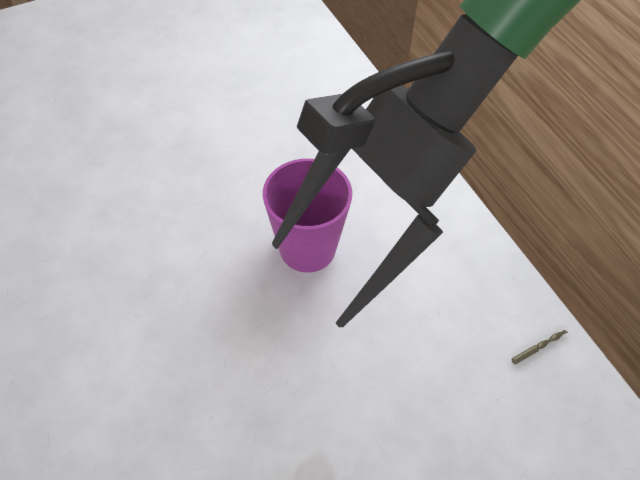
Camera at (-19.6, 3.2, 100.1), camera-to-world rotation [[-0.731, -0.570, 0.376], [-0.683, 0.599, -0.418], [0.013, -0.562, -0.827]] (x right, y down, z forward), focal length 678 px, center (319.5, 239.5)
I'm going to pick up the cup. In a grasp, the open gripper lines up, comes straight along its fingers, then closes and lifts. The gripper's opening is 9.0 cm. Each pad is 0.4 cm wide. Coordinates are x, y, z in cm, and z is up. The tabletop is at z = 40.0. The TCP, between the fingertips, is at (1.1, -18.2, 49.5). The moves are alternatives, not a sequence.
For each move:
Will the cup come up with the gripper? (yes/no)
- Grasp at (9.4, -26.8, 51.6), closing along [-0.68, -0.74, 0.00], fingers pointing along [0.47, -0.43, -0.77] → no
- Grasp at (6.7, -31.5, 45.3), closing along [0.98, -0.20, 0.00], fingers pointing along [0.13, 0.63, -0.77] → no
